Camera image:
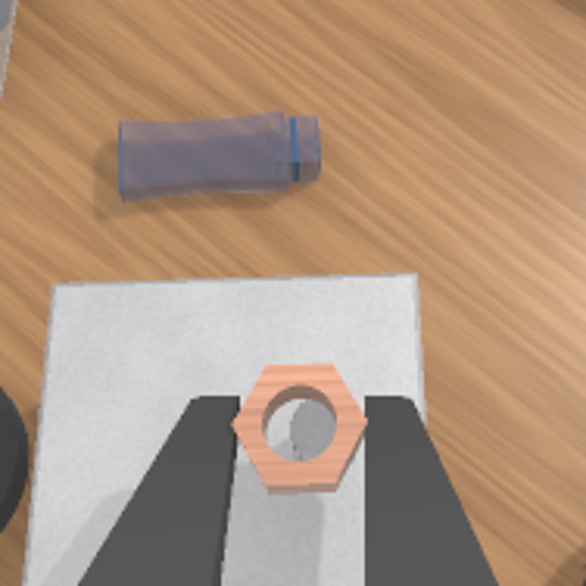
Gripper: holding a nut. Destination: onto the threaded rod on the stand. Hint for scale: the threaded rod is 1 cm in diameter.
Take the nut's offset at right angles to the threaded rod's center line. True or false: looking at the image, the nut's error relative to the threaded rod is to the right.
False
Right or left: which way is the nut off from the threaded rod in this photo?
It's off to the left.
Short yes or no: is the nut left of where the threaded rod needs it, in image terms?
Yes
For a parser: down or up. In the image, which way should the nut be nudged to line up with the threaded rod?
up
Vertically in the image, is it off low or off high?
Low
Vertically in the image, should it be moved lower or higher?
Higher
